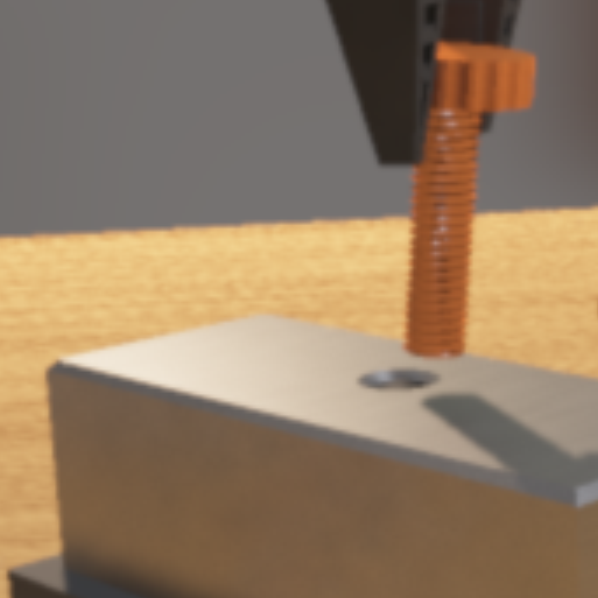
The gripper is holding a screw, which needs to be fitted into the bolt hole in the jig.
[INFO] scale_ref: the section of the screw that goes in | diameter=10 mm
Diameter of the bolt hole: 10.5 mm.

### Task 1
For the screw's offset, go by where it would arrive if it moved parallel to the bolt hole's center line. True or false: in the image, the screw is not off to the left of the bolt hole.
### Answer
True
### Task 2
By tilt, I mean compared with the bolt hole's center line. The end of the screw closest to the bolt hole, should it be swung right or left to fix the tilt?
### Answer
It should be swung right.
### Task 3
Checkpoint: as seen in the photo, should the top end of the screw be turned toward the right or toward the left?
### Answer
left
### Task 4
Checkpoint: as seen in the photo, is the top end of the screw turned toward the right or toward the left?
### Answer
right
